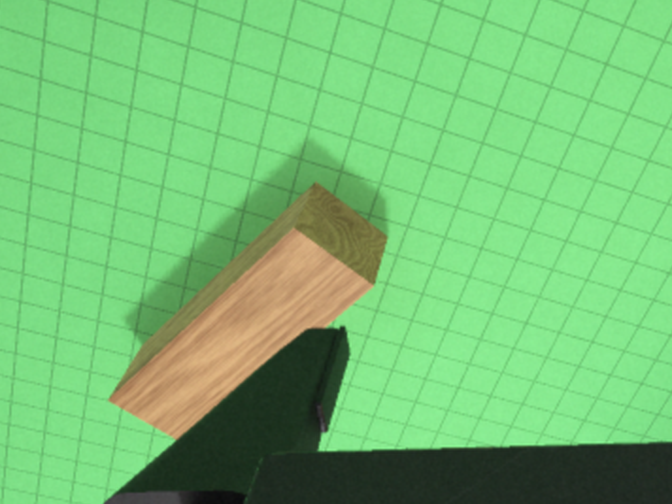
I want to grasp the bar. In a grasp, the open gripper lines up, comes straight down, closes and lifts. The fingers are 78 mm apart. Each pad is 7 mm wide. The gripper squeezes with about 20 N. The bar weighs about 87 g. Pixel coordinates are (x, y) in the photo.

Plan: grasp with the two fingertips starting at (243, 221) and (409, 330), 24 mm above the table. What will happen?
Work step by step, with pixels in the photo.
Way in: clear.
The fingers overlap it by 8 mm from their tips.
Width at the pads: 37 mm
Once gripped, the pads press on it about 5° from head-on.
Weight: about 87 g
Center of mass: (248, 318), 46 mm horizontally from the middle of where it's gripped
The pads can hold that.
Answer: It's held firmly, and lifts cleanly.
